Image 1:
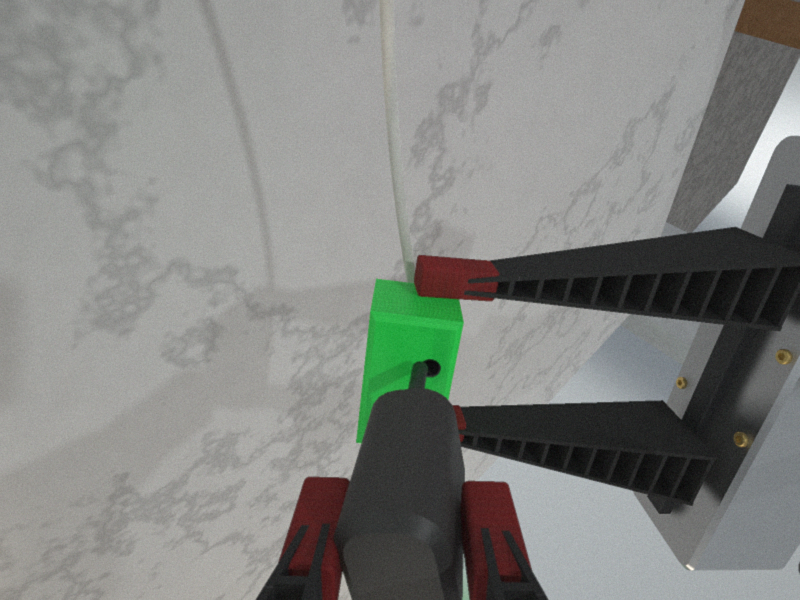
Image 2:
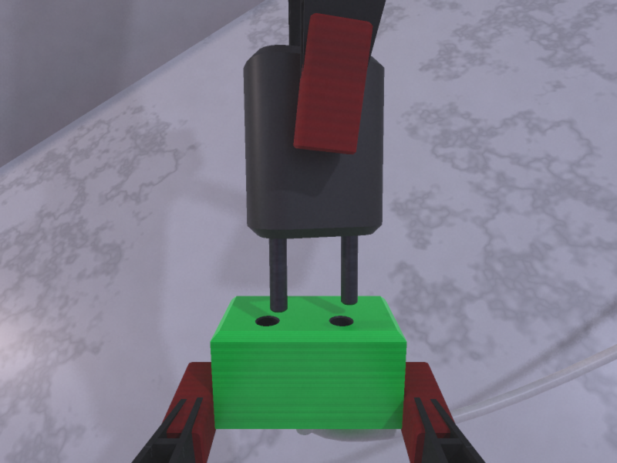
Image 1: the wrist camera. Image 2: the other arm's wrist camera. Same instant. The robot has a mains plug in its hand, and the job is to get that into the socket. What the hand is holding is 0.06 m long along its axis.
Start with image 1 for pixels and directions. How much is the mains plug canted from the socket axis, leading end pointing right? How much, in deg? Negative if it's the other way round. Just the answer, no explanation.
6
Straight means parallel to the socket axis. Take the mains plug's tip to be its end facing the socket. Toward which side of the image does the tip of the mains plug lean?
Right
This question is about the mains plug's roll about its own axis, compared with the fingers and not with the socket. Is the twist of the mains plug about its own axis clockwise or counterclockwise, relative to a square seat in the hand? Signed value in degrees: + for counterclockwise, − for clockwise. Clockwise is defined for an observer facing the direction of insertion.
11
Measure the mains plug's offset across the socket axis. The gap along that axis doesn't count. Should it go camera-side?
No.
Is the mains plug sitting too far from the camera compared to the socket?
No
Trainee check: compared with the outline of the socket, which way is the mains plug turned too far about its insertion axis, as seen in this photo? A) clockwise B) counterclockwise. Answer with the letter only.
B
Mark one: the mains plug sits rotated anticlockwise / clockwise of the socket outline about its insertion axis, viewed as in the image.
anticlockwise
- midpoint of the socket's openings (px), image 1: (425, 395)
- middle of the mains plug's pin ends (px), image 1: (425, 395)
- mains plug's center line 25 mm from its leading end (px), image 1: (417, 454)
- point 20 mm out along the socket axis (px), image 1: (426, 440)
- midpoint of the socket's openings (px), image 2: (304, 320)
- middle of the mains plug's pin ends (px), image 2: (315, 306)
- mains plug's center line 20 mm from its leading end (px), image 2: (314, 229)
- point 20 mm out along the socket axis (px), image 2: (304, 245)
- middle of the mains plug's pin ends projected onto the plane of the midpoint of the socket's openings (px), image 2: (315, 320)
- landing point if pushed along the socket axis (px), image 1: (425, 387)
